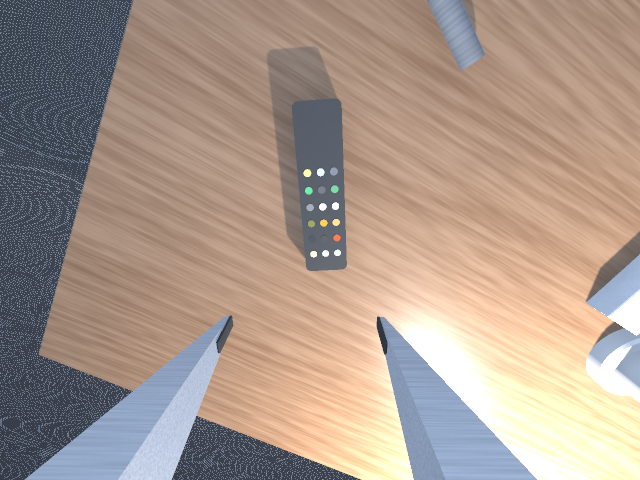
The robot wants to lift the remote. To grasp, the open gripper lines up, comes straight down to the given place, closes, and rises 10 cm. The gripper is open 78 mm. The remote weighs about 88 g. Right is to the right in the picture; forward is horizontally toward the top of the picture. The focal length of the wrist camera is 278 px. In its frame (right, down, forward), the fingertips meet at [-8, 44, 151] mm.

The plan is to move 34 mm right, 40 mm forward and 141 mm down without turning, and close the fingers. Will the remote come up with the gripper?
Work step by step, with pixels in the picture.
Open fingertips: [308, 194] and [389, 194]
Their height above the table: 7 mm
Way in: a finger hits the remote at [307, 193].
Answer: No.

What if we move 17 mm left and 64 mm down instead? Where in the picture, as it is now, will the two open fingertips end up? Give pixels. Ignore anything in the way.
[235, 267] and [338, 267]

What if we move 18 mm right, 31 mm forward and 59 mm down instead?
[278, 231] and [390, 231]
